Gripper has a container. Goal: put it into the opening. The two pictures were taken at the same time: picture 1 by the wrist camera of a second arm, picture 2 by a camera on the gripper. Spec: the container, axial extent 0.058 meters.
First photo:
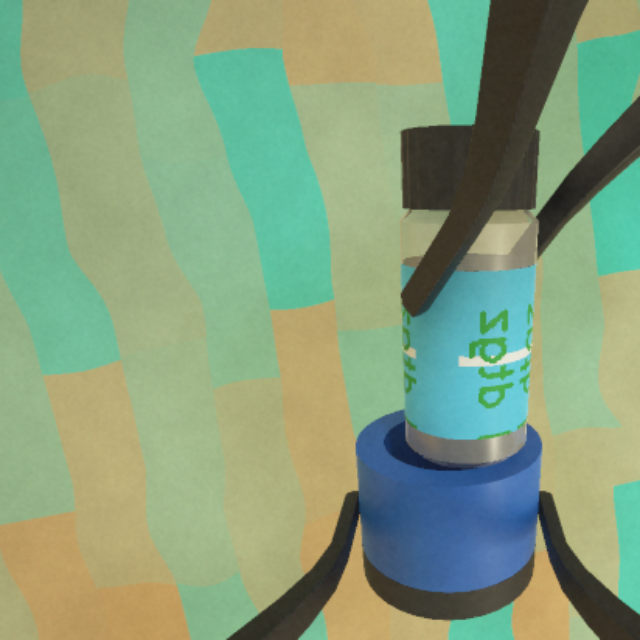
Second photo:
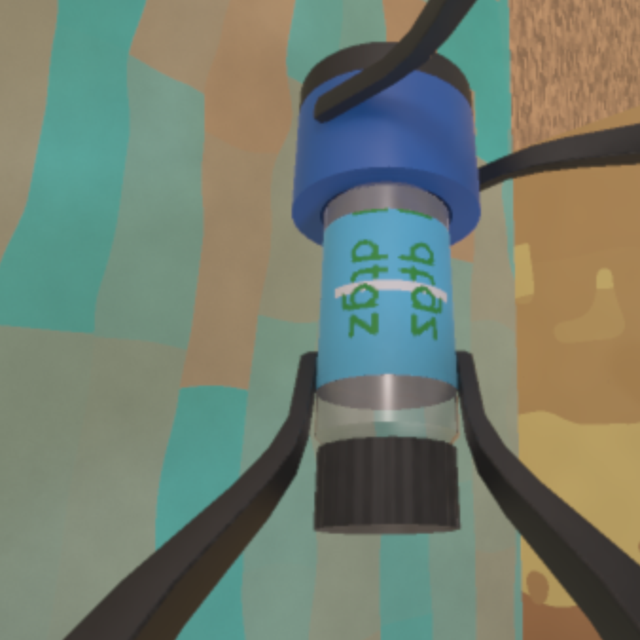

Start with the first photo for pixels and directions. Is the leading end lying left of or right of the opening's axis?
Right
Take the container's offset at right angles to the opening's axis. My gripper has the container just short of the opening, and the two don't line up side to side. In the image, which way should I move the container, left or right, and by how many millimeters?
Left, 3.4 mm
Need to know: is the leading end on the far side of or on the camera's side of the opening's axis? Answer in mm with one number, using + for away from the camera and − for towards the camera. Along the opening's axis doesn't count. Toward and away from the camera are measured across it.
-2.7
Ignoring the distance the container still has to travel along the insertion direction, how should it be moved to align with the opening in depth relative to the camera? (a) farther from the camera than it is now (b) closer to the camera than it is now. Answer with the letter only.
a
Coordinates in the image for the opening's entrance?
(448, 438)
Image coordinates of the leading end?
(465, 444)
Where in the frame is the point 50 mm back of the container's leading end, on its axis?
(469, 181)
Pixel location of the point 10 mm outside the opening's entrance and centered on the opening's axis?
(448, 394)
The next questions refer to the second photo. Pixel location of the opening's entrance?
(386, 218)
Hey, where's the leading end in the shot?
(386, 208)
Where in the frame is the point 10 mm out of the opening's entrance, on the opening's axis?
(386, 262)
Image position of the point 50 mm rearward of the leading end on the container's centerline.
(387, 477)
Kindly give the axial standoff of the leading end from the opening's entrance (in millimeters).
0.2 mm
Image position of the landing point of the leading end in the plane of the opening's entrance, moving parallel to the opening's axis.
(386, 207)
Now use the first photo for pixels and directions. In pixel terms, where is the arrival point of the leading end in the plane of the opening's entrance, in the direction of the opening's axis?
(465, 444)
